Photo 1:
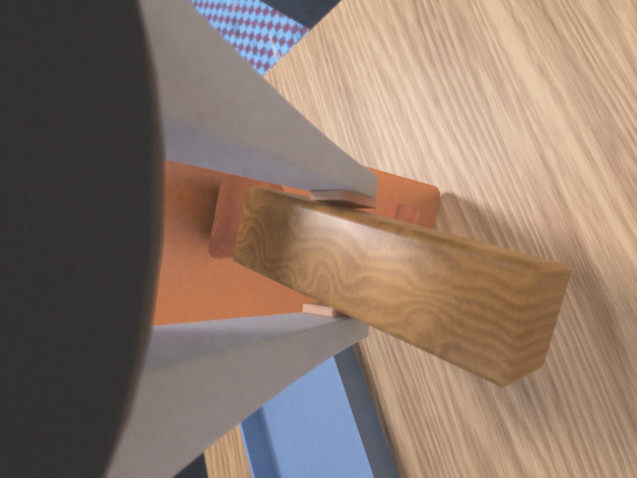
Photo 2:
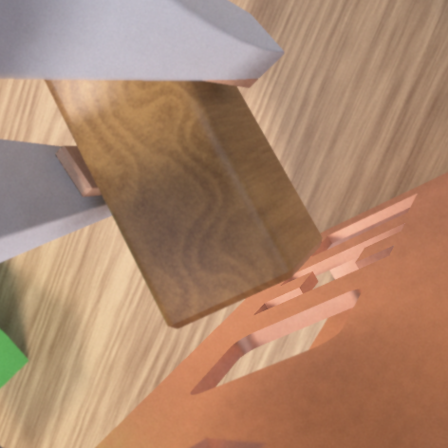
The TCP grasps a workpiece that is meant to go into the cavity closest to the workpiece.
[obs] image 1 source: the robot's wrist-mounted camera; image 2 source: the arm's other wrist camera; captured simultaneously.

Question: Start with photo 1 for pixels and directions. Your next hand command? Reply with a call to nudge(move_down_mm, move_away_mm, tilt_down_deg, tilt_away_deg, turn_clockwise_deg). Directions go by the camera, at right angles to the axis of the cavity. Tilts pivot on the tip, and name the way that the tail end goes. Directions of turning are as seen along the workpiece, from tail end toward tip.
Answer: nudge(0.0, -0.1, 0, 0, 0)
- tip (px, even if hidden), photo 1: [267, 226]
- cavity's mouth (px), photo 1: [248, 220]
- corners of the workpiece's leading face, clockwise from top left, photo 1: [247, 188], [298, 196], [284, 260], [233, 259]
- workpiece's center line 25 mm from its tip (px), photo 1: [329, 248]
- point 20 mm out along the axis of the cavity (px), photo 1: [292, 235]
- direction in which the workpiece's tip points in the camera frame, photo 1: [-0.72, -0.24, 0.65]
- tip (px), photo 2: [251, 285]
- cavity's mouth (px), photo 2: [279, 339]
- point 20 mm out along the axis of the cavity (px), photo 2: [215, 221]
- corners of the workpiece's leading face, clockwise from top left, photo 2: [173, 330], [219, 292], [321, 244], [291, 278]
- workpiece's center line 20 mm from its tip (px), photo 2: [189, 171]
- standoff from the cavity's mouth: 8.8 mm
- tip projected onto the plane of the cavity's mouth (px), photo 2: [279, 338]
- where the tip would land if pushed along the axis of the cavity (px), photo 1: [248, 220]
